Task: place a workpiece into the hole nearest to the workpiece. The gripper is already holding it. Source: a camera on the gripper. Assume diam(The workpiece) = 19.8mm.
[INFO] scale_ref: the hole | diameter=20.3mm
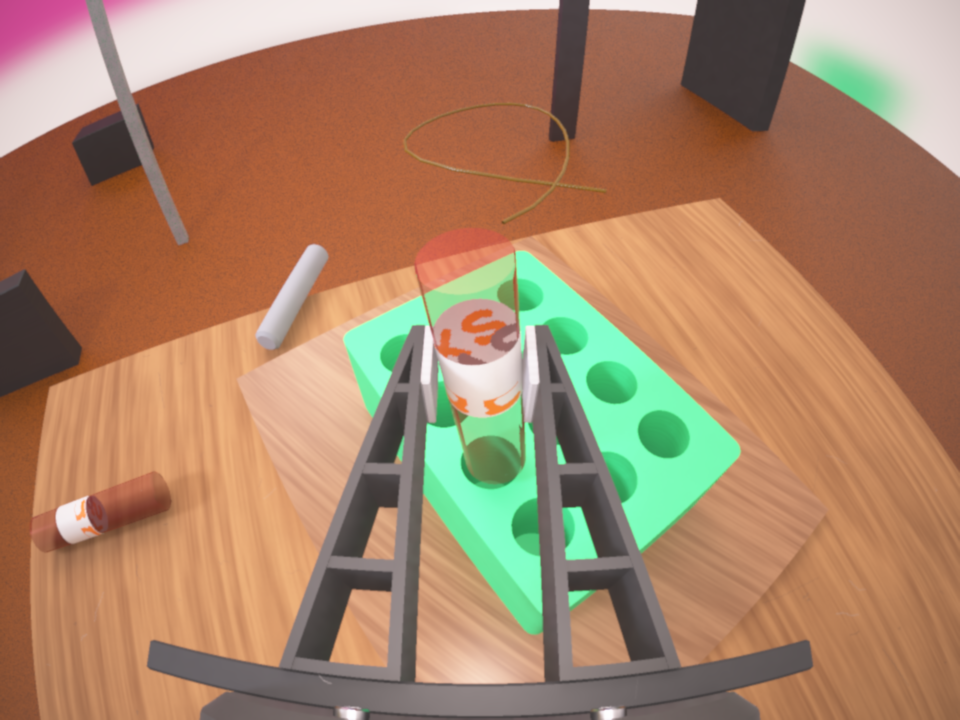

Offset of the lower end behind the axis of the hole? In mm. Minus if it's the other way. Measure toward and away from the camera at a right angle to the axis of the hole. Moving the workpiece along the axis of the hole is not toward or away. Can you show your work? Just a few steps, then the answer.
Lower end at (496, 458), hole at (490, 461)
Gap along the axis ≈ 4.0 mm
Pushed straight in, it lands at (495, 463)
Its miss has a component of 1.4 px toward the viewer
Scale that way ≈ 2.67 px/mm
Offset = 1.4 / 2.67 = 0.5 mm
Final answer: -0.5

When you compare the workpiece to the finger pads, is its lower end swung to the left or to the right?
right

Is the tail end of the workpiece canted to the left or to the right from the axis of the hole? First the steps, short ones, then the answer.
Lower end at (496, 458)
50 mm back along its center line: (481, 365)
If it were straight, that would be at (501, 364)
The difference has a component of 19.9 px to the left
At about 4.11 px/mm, that's 19.9 / 4.11 = 4.8 mm
Its tail end leans asin(4.8 / 50) = 6° that way, so its lower end points to the right
Final answer: left
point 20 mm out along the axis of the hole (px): (491, 432)
